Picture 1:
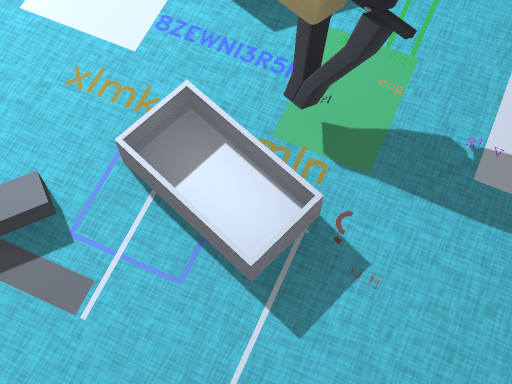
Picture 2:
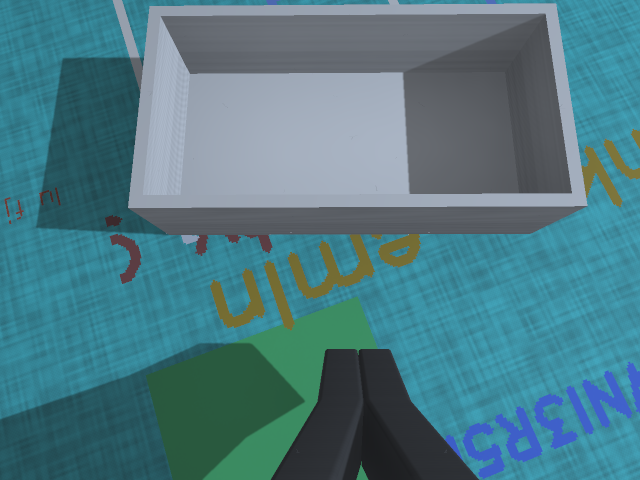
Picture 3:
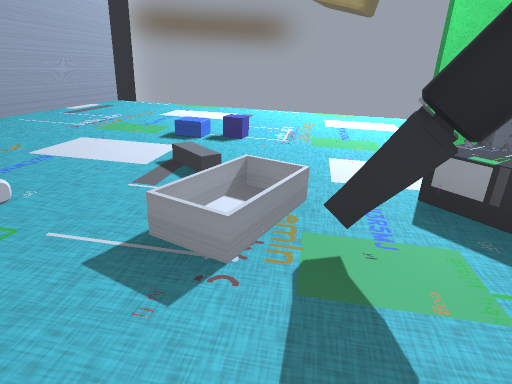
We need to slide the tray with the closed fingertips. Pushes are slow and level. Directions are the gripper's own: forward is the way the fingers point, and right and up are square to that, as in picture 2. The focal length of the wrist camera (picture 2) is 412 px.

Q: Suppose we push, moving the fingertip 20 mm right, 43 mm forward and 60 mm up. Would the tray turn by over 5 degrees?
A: Yes
